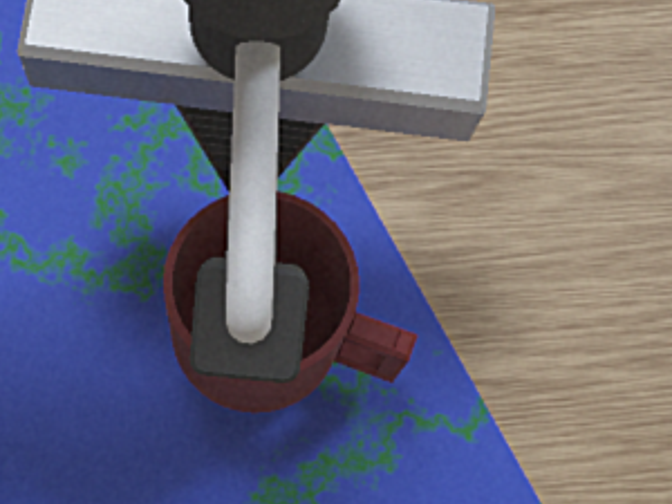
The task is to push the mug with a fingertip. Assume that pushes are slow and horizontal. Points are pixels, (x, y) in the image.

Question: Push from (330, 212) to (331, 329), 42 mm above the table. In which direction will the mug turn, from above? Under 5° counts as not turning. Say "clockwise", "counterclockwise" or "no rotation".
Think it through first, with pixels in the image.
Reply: In the image, it goes mostly down.
The center of mass is at (270, 316). Projected to the push's height, it's at (271, 311).
The push's line passes right of the center of mass.
Pushing down, right of the center of mass, turns it clockwise.
Answer: clockwise
